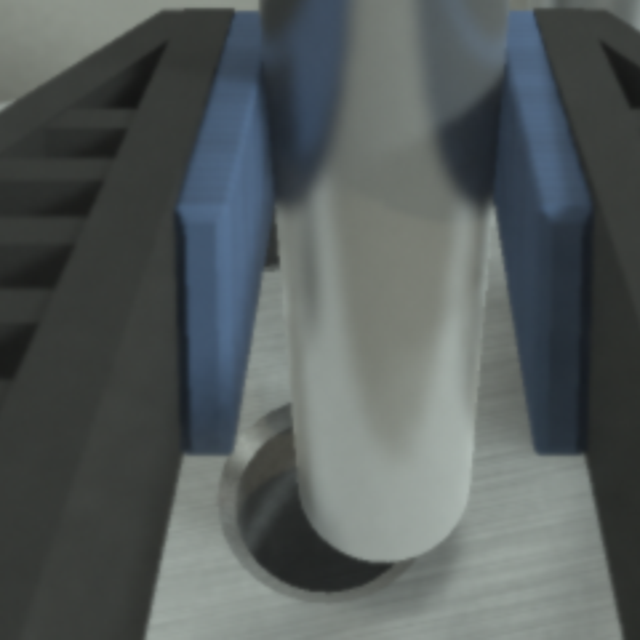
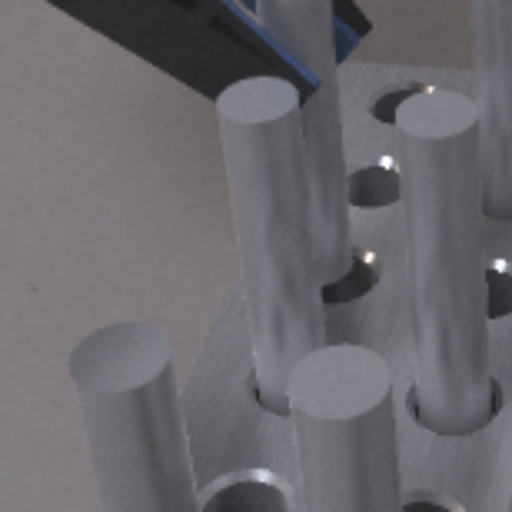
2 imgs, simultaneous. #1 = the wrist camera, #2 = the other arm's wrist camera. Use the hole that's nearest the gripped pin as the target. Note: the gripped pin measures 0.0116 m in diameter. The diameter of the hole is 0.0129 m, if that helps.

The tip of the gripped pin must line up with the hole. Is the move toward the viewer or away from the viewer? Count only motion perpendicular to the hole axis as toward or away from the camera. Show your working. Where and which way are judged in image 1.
Image 1: bottom at (383, 479), hole at (327, 496)
Image 2: bottom at (319, 263), hole at (337, 273)
Let g be the gap along the axis, d the offset away from image 1's camera, and s the offset to the right in image 1
s ≈ 3.9 mm
In image 1 it looks 1.1 mm out along the axis: 0.41 g + 0.91 d - 0.03 s = 1.1
In image 2 it looks 2.0 mm out along the axis: 0.76 g - 0.35 d - 0.54 s = 2.0
Solving: g = 5.0 mm, d = -0.9 mm
Answer: Away

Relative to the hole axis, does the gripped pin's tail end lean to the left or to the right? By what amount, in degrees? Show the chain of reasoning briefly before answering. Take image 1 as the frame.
Bottom at (383, 479)
30 mm back along its center line: (383, 246)
If it were straight, that would be at (396, 247)
The difference has a component of 12.9 px to the left
At about 18.16 px/mm, that's 12.9 / 18.16 = 0.7 mm
Its tail end leans asin(0.7 / 30) = 1° that way, so its bottom points to the right
Answer: 1° left

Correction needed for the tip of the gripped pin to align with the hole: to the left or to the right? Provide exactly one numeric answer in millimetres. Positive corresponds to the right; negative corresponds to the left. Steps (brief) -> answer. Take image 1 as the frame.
Bottom at (383, 479), hole at (327, 496)
Gap along the axis ≈ 5.0 mm
Pushed straight in, it lands at (382, 509)
Its miss has a component of 55.4 px to the right
Scale that way ≈ 14.39 px/mm
Offset = 55.4 / 14.39 = 3.8 mm
Answer: -3.8
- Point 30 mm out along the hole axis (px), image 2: (321, 132)
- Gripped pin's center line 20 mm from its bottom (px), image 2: (309, 167)
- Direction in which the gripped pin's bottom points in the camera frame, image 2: [0.03, 0.88, 0.48]
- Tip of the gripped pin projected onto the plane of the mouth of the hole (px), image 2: (321, 286)

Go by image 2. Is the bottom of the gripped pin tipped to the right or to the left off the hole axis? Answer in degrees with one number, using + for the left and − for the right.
1

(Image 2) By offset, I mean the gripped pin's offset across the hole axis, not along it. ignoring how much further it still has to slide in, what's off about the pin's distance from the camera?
it's too close

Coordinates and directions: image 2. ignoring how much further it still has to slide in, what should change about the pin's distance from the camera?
make it farther
